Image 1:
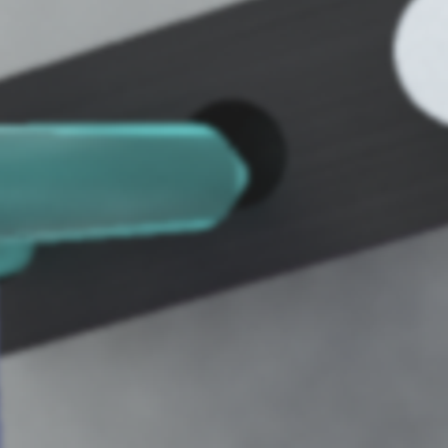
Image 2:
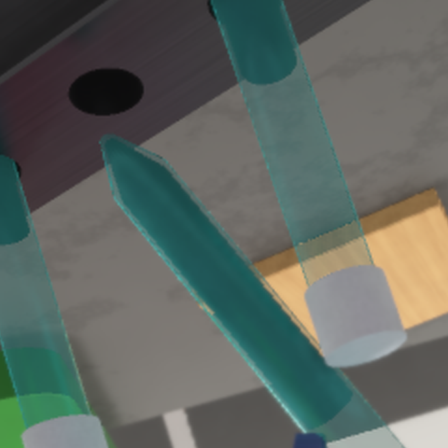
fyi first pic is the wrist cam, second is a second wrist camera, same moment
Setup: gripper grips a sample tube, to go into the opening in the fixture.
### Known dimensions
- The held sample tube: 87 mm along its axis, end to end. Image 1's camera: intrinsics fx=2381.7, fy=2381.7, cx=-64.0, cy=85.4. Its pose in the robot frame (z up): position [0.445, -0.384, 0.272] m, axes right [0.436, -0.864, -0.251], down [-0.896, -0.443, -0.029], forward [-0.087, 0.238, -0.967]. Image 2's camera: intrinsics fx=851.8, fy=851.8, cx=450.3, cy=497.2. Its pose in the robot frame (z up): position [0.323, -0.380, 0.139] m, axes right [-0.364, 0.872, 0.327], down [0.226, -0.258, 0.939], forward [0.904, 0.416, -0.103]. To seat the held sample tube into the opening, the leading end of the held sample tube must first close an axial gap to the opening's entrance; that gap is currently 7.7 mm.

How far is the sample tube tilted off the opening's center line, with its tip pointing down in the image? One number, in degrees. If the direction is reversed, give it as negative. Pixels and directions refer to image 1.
-1

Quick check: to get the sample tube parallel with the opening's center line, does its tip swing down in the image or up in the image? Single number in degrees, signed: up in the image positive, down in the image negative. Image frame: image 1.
-1

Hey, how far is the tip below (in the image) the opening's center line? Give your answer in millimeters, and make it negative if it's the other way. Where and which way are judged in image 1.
1.8

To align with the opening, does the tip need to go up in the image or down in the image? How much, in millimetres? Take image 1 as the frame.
up, 1.8 mm

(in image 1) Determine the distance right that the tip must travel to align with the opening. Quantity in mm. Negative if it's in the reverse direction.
-1.4

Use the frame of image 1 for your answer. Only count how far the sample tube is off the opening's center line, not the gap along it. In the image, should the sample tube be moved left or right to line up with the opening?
Left

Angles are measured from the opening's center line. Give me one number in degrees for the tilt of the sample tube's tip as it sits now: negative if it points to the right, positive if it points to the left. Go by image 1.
-20°

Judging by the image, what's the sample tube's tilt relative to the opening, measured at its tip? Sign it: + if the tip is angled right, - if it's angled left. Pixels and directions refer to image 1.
20°

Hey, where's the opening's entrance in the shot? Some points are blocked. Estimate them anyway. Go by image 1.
[231, 154]

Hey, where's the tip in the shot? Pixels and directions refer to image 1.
[235, 175]

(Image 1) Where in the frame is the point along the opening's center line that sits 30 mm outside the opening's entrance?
[180, 154]

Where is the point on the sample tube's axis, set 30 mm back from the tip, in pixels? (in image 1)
[48, 183]

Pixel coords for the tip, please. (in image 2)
[107, 139]

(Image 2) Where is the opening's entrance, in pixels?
[106, 92]

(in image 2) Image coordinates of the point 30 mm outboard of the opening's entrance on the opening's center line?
[171, 293]

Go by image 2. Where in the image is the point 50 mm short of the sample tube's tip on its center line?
[338, 420]

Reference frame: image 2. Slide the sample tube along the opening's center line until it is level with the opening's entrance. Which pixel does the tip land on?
[91, 88]

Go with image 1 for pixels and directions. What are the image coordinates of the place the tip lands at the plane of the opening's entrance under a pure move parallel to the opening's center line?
[246, 175]

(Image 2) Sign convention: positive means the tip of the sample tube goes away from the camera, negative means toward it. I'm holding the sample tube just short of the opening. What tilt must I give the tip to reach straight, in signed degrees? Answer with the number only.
-7

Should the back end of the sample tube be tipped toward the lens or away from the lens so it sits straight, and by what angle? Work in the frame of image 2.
Away from the lens, 7°
